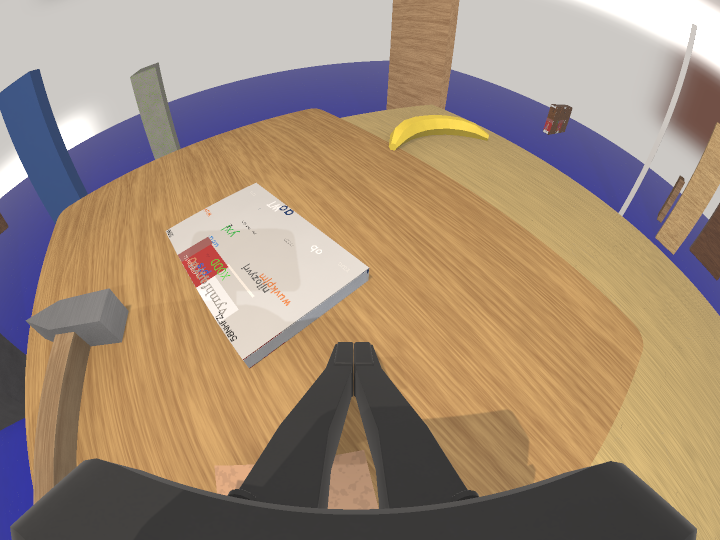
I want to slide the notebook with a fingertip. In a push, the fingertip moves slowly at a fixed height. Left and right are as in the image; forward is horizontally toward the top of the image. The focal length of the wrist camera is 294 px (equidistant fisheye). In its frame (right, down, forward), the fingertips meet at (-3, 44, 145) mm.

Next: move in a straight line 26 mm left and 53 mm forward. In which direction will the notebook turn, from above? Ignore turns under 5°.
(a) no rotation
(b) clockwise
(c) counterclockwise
c

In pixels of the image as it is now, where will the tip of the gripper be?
(313, 277)

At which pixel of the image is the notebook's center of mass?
(250, 252)

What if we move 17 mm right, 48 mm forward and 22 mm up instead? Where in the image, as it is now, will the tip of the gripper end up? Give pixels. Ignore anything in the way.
(386, 259)

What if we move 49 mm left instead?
(261, 353)
